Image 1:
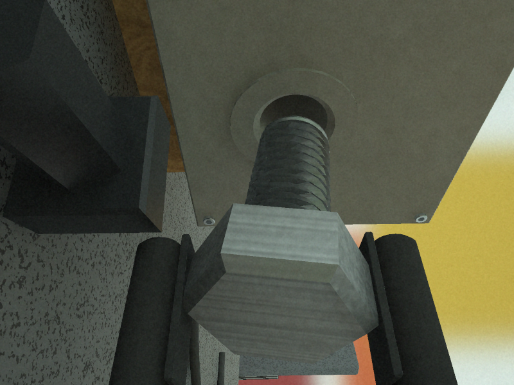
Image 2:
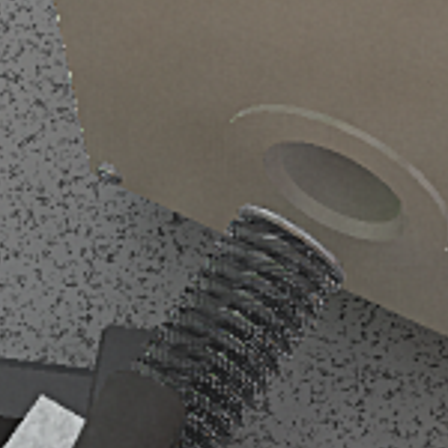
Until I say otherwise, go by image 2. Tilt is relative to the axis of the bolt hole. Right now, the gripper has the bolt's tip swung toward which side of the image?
Right
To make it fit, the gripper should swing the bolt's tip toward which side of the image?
Left
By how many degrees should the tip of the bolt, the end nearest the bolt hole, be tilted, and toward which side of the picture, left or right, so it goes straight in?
6° to the left
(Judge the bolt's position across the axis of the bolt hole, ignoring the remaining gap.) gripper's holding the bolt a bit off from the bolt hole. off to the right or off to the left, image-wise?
to the left
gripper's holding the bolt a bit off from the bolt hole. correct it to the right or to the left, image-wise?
to the right
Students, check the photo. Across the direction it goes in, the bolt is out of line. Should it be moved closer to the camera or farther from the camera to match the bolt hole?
Closer
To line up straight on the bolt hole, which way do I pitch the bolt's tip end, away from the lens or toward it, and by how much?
Away from the lens, 9°
